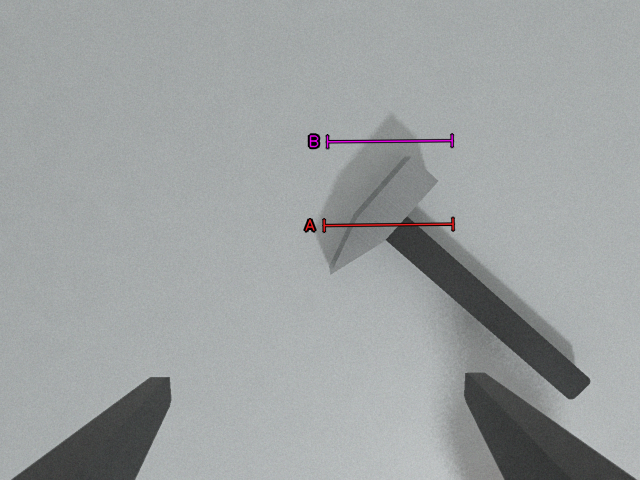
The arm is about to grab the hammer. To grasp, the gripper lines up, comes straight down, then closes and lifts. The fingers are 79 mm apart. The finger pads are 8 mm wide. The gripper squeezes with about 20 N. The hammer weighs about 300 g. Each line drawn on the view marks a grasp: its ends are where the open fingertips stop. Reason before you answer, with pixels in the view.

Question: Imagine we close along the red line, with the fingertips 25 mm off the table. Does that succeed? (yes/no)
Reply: Open fingertips: [324, 225] and [453, 224]
Way in: clear.
Between the pads: nothing. They close 2 mm short of it.
Answer: no
